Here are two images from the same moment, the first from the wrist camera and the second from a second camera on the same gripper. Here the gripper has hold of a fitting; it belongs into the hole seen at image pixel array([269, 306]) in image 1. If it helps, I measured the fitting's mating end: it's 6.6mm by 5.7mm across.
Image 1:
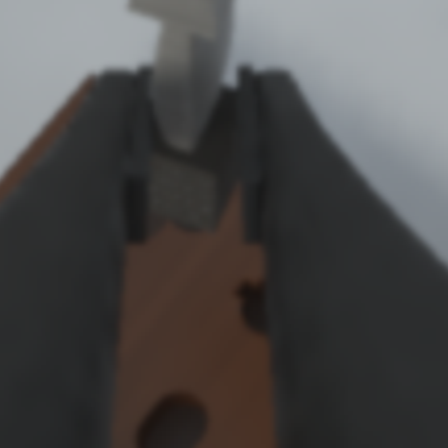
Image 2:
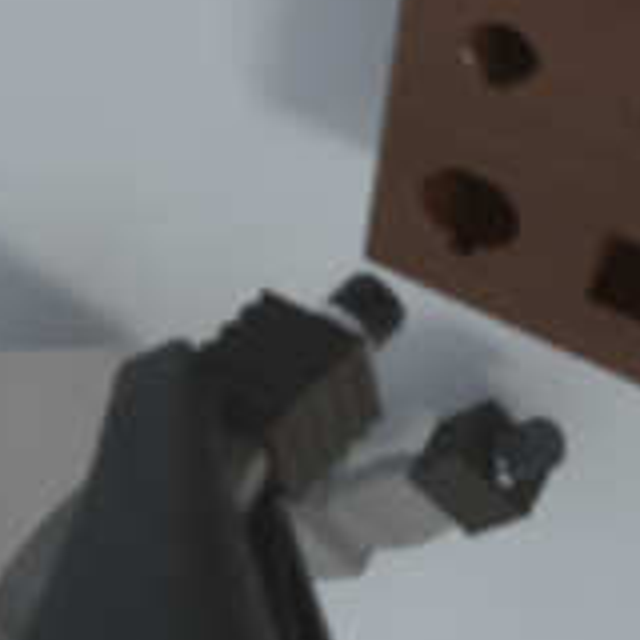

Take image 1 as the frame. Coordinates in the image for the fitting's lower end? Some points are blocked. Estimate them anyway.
(193, 209)

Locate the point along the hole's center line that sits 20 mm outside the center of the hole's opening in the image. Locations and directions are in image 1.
(253, 254)

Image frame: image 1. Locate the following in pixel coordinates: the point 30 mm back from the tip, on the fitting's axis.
(193, 47)

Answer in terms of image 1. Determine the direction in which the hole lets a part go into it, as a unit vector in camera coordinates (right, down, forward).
[0.12, 0.41, 0.90]

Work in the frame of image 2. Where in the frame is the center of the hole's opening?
(501, 54)

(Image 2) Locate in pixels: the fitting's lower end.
(378, 299)

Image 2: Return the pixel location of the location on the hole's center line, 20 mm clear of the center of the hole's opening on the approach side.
(399, 210)

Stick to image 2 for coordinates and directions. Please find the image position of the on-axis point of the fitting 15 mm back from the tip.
(254, 418)

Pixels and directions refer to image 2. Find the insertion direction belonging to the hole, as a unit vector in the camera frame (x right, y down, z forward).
[0.50, -0.59, 0.63]

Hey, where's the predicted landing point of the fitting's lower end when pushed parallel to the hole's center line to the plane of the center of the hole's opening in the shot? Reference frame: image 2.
(495, 113)

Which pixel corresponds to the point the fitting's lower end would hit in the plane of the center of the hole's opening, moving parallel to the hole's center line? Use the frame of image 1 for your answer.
(217, 274)

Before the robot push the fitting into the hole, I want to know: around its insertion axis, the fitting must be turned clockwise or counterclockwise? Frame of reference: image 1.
Clockwise

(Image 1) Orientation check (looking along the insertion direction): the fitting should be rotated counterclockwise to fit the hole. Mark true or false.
False

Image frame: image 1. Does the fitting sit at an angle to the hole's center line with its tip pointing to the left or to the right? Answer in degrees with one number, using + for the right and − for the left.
-10

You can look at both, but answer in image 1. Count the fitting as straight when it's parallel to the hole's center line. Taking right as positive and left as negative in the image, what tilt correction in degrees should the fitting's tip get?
10°

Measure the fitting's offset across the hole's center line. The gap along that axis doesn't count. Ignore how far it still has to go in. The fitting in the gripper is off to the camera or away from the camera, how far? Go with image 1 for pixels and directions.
Away from the camera, 6 mm.

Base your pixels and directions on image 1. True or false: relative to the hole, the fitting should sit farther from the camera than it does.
False

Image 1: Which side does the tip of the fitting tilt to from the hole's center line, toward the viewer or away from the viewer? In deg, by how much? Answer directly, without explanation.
toward, 8°

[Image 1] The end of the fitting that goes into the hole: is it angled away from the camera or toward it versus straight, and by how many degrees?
Toward the camera, 8°

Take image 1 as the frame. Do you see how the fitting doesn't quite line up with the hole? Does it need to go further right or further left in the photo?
It needs to go further right.

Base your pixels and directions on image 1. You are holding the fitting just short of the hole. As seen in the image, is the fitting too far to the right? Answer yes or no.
No

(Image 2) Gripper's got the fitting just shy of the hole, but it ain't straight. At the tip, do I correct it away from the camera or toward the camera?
Away

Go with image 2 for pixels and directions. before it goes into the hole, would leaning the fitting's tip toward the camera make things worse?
yes
